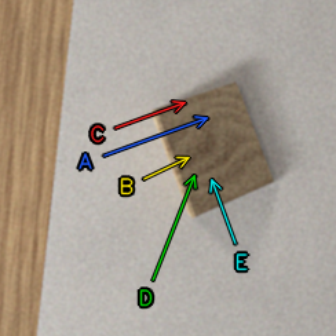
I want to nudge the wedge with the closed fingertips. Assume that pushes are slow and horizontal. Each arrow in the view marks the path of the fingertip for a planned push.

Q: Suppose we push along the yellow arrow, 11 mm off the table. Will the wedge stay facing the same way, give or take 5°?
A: Yes
